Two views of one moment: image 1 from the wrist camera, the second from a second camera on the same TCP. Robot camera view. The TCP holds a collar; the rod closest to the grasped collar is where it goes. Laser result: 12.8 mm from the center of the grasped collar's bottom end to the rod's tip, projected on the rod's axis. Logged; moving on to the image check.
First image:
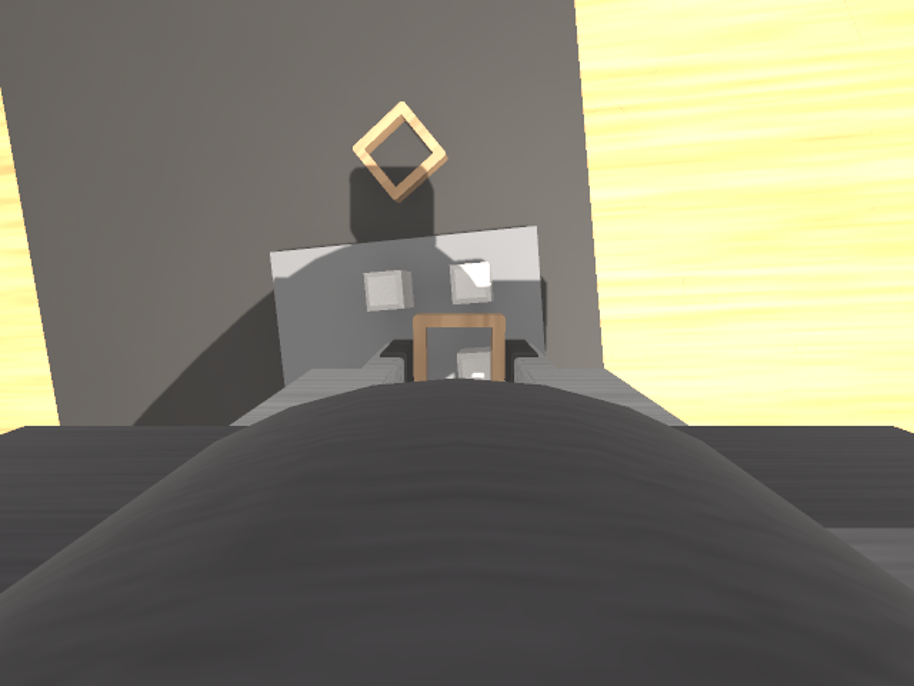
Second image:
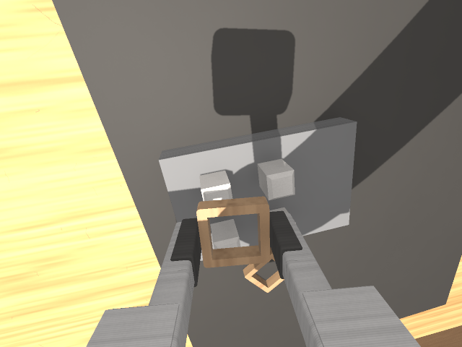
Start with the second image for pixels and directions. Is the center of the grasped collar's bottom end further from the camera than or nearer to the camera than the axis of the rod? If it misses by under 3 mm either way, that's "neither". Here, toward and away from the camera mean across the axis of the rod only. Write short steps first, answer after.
Leading end at (234, 227), rod at (218, 201)
Gap along the axis ≈ 12.8 mm
Pushed straight on, it lands at (229, 213)
Its miss has a component of 14.6 px further from the camera
Scale that way ≈ 1.62 px/mm
Offset = 14.6 / 1.62 = 9.0 mm
Answer: Further
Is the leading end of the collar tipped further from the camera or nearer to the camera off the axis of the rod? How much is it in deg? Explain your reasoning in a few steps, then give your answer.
Leading end at (234, 227)
10 mm back along its center line: (235, 241)
If it were straight, that would be at (238, 241)
The difference has a component of 1.3 px nearer to the camera
At about 1.79 px/mm, that's 1.3 / 1.79 = 0.7 mm
Its back end leans asin(0.7 / 10) = 4° that way, so its leading end points further from the camera
Answer: Further, 4 deg
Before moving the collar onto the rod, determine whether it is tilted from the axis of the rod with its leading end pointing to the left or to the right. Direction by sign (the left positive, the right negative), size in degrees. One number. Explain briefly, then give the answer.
Leading end at (234, 227)
10 mm back along its center line: (235, 241)
If it were straight, that would be at (238, 241)
The difference has a component of 2.6 px to the left
At about 2.27 px/mm, that's 2.6 / 2.27 = 1.1 mm
Its back end leans asin(1.1 / 10) = 6° that way, so its leading end points to the right
Answer: -6
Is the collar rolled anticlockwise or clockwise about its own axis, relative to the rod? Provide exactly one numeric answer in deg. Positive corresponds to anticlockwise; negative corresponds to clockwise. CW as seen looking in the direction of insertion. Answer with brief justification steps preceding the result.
Across its leading end, its midline runs from (201, 230) to (266, 225)
Matched to the rod, that would run from (202, 232) to (266, 222)
So it's rolled about 5° clockwise
Answer: -5
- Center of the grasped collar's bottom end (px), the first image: (459, 356)
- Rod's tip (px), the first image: (476, 372)
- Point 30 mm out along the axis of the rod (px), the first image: (469, 389)
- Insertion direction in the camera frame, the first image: [0.12, -0.09, 0.99]
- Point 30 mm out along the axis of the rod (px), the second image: (227, 239)
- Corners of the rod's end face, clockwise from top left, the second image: (205, 193), (227, 189), (230, 207), (209, 212)
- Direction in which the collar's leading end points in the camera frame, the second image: [-0.05, -0.33, 0.94]
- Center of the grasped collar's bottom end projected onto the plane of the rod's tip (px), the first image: (463, 351)
